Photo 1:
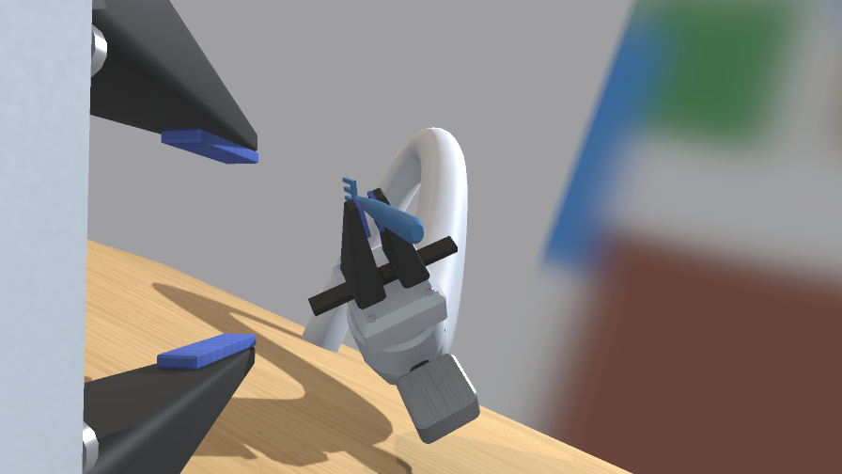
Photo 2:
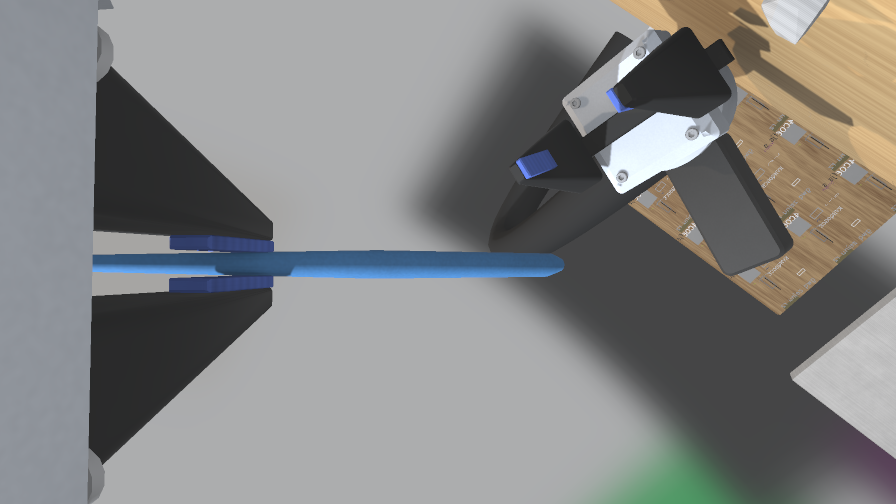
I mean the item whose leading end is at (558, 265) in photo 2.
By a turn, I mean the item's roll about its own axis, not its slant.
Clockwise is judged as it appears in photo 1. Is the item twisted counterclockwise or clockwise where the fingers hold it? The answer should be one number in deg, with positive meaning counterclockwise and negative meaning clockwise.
-15
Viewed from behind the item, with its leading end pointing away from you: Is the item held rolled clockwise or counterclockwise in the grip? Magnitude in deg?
counterclockwise, 15°
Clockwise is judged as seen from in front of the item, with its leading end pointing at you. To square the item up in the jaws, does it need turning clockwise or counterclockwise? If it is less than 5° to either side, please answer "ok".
counterclockwise
